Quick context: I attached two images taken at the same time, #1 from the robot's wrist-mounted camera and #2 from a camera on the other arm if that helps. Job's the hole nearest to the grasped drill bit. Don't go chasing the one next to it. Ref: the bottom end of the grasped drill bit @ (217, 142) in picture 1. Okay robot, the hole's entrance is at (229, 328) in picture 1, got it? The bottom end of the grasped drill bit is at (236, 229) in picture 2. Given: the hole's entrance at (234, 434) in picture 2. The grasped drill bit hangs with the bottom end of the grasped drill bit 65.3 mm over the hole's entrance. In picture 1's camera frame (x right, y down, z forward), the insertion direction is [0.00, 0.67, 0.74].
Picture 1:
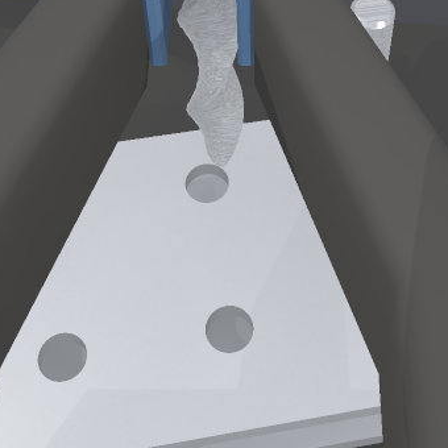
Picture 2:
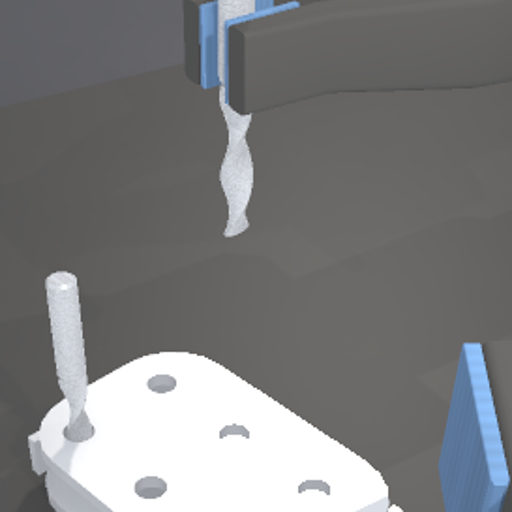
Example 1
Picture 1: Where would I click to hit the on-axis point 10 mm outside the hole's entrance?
(228, 306)
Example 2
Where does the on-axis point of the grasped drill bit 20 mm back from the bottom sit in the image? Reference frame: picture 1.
(211, 58)
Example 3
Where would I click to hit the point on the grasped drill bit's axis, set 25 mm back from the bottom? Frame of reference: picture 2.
(236, 133)
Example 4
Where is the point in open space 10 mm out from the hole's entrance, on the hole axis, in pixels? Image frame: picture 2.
(234, 406)
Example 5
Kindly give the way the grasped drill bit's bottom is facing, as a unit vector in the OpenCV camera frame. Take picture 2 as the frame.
[0.00, 0.73, 0.69]
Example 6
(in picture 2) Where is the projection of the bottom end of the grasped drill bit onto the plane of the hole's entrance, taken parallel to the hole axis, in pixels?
(235, 434)
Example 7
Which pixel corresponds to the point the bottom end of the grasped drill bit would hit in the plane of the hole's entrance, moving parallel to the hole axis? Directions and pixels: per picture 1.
(227, 330)
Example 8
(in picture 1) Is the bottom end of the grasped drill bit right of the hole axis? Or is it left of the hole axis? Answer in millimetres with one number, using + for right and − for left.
0
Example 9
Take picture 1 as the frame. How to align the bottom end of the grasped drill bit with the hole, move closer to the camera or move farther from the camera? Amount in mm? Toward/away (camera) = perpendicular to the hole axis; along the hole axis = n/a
0 mm
